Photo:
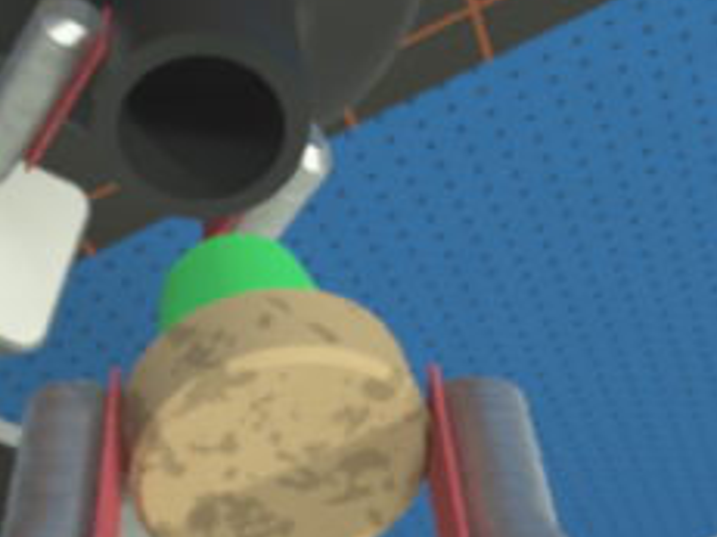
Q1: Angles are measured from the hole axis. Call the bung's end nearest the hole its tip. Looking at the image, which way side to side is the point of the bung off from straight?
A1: Left
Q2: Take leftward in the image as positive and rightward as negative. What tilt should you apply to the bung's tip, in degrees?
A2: -8°
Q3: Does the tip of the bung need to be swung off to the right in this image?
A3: Yes.
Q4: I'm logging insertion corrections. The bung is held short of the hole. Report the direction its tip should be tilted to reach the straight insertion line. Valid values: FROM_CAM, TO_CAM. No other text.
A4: TO_CAM
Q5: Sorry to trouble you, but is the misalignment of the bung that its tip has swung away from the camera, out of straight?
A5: Yes
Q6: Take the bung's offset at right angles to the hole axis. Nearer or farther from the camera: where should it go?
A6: nearer
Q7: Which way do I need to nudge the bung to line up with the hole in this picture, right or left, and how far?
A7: Left, 2.8 mm
